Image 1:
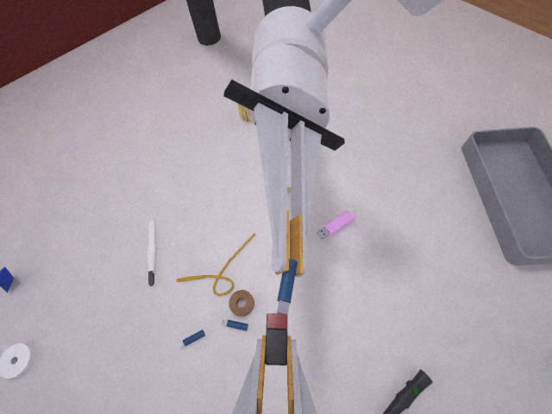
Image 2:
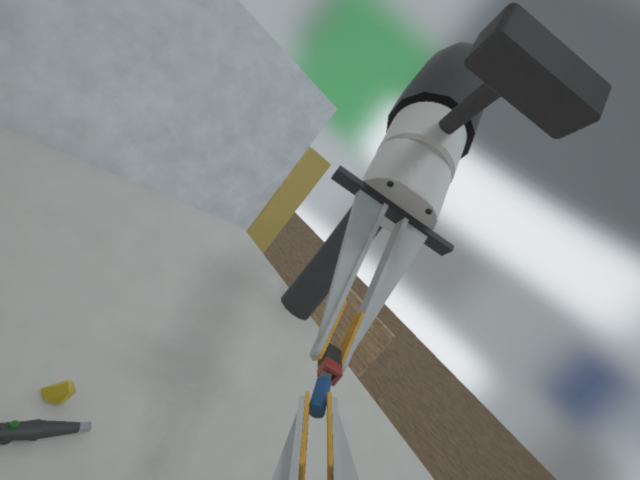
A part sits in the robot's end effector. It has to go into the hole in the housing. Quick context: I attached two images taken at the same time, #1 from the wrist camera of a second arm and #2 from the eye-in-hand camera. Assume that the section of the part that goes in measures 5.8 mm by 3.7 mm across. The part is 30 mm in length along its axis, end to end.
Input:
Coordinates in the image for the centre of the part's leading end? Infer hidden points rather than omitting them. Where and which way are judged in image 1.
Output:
(281, 313)

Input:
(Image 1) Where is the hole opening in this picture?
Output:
(277, 314)

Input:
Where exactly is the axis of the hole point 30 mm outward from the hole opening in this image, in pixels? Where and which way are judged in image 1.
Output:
(278, 261)

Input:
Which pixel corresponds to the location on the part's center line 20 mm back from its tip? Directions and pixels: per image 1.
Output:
(288, 277)

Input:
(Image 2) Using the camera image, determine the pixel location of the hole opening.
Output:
(330, 376)

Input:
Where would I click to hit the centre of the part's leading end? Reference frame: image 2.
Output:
(325, 375)

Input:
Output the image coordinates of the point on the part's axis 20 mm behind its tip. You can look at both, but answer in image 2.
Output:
(319, 397)

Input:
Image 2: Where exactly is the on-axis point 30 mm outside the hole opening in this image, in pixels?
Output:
(330, 419)

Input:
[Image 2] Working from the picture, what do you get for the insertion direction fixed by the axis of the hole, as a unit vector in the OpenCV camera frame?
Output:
[0.02, -0.25, 0.97]

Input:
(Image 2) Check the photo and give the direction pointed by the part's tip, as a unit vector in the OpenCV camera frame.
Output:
[0.15, -0.15, 0.98]

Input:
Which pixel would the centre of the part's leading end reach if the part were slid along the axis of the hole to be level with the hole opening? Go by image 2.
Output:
(325, 374)

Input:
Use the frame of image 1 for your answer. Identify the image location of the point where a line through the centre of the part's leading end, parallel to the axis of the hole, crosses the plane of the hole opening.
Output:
(281, 315)

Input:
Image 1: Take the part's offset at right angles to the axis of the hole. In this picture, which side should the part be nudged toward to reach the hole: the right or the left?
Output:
It should be nudged toward the left.

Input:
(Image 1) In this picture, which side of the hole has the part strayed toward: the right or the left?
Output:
It has strayed toward the right.

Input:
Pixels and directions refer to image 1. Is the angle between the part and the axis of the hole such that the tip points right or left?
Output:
left

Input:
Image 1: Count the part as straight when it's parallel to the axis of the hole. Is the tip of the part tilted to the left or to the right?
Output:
The tip is tilted to the left.

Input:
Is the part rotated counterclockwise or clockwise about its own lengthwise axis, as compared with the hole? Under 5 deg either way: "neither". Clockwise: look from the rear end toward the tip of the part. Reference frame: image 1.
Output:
counterclockwise
